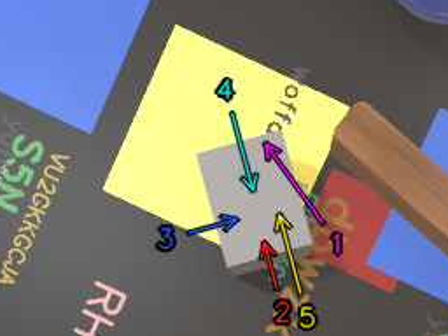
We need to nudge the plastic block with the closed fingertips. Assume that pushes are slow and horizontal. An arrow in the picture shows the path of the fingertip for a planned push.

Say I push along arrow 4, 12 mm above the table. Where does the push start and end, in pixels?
From [232, 113] to [253, 190]

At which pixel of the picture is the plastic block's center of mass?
[256, 208]

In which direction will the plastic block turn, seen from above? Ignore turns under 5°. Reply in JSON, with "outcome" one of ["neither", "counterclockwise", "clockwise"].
{"outcome": "neither"}
